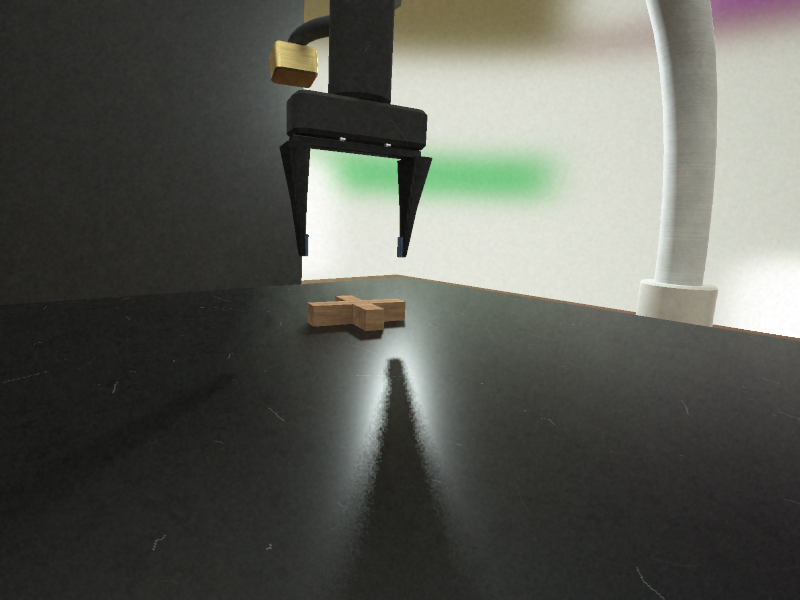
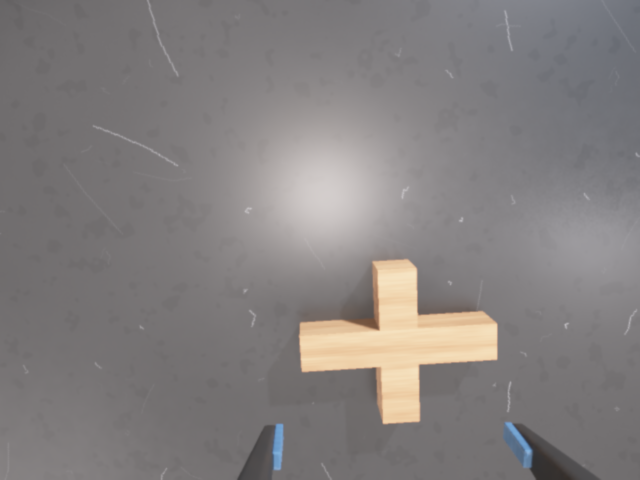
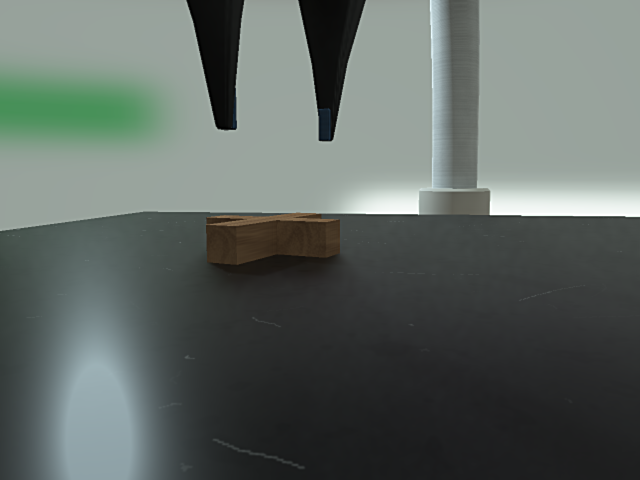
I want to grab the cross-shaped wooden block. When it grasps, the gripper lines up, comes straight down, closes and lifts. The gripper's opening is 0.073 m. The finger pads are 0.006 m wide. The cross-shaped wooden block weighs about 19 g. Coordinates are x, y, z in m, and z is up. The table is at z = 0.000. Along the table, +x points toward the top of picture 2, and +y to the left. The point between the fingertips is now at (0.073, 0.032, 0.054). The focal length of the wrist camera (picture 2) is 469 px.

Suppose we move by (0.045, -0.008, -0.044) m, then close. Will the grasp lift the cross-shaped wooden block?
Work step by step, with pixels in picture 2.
Open fingertips: (308, 267) and (485, 268)
Their height above the table: 0.009 m
Way in: clear.
The fingers overlap it by 0.007 m from their tips.
Width at the pads: 0.015 m
Once gripped, the pads press on it head-on.
Weight: about 19 g
Center of mass: (395, 340), 0.032 m horizontally from the middle of where it's gripped
The pads can hold that.
Answer: Yes
